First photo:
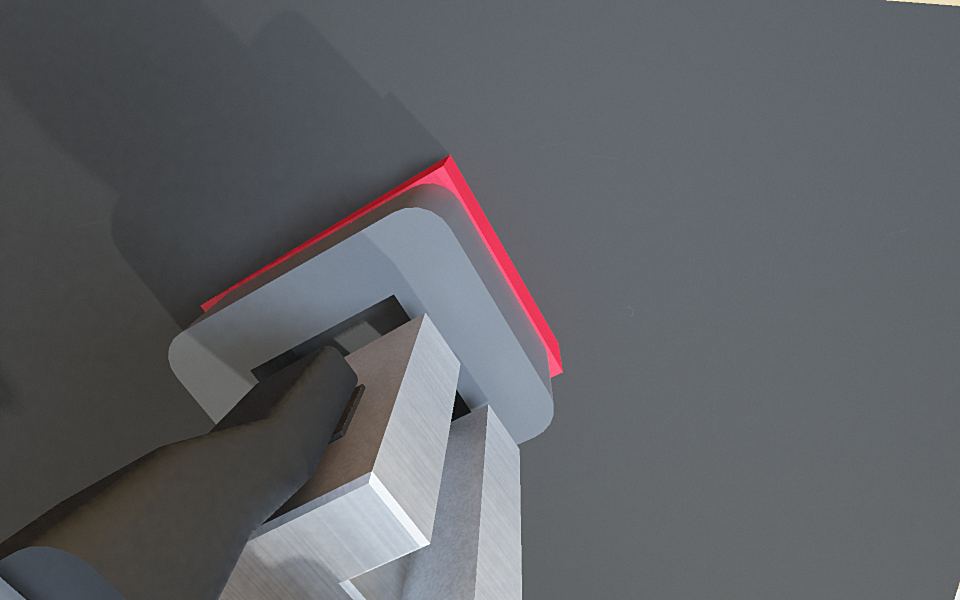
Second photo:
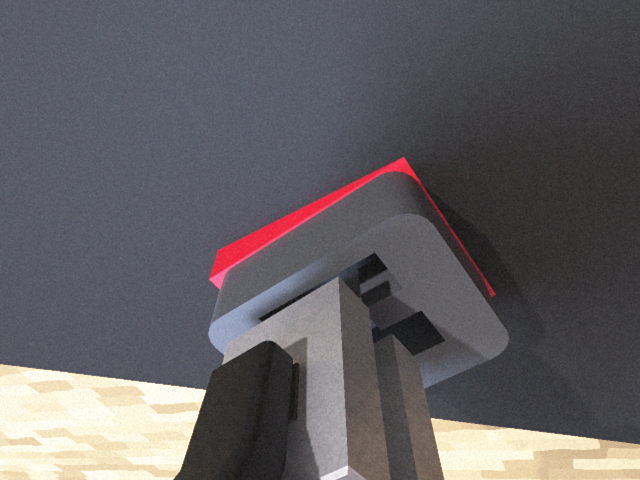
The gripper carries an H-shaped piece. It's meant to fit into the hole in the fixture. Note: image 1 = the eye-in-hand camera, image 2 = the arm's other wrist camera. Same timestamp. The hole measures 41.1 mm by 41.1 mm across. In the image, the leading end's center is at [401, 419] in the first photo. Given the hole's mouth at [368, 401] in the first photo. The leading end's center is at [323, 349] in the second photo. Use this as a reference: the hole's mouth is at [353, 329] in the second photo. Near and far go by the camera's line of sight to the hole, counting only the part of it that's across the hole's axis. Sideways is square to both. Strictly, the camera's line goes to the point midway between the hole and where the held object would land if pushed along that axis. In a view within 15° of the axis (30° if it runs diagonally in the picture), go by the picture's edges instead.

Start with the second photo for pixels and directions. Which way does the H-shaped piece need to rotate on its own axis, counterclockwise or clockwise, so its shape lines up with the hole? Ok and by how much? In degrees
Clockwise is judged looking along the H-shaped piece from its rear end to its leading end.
2° clockwise

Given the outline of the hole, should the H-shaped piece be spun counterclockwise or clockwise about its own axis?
clockwise

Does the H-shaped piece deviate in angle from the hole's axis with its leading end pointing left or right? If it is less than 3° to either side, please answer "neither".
neither

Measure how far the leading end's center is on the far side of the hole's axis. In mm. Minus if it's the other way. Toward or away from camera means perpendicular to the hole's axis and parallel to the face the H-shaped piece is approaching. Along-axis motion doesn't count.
0.5

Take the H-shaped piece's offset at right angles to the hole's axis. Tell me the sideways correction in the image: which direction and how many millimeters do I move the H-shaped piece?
Right, 9.2 mm

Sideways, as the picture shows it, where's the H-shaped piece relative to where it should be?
Too far left
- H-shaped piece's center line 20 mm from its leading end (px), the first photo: [384, 475]
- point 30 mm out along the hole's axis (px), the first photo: [334, 483]
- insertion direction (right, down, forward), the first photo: [0.05, -0.38, 0.92]
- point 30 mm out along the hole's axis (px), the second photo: [360, 413]
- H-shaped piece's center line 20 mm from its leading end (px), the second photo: [324, 407]
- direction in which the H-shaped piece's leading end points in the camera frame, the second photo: [0.00, -0.55, 0.84]
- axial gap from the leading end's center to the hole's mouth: 7.2 mm
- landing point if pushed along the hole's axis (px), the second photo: [323, 332]
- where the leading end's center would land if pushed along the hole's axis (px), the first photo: [406, 402]
